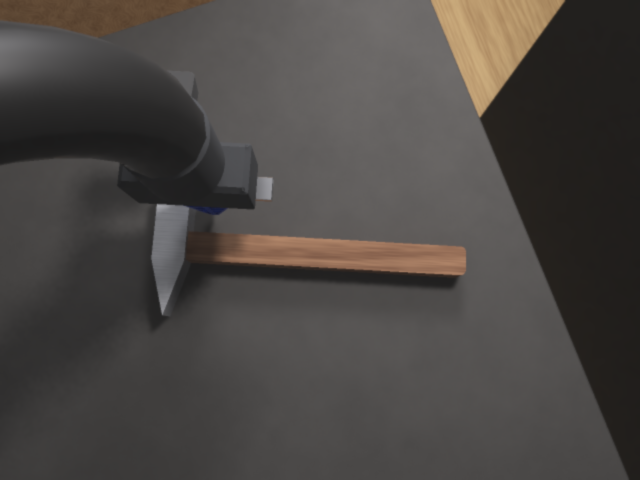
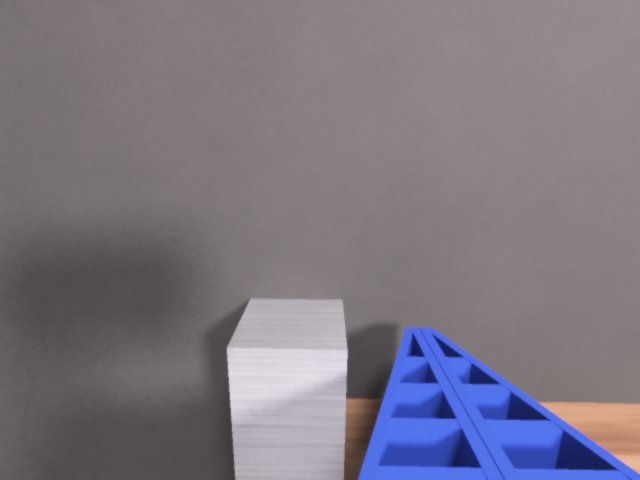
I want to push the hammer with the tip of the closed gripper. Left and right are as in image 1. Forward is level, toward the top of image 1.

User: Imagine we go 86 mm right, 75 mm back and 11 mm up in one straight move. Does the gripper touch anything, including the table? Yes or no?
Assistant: Yes
